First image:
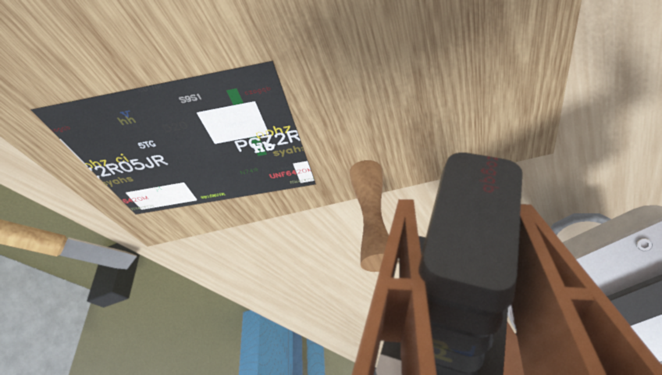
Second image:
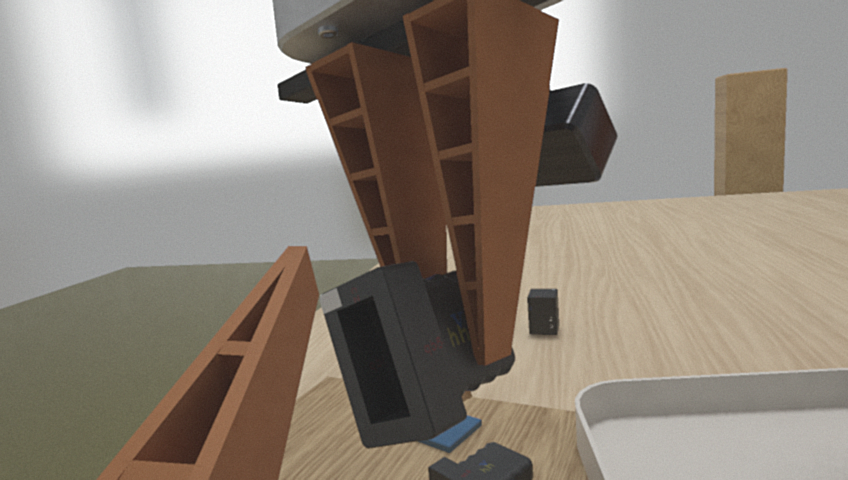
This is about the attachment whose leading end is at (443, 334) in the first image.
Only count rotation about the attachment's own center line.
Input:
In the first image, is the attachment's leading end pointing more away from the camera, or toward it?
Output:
away
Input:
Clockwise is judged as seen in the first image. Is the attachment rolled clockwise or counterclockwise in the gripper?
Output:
clockwise
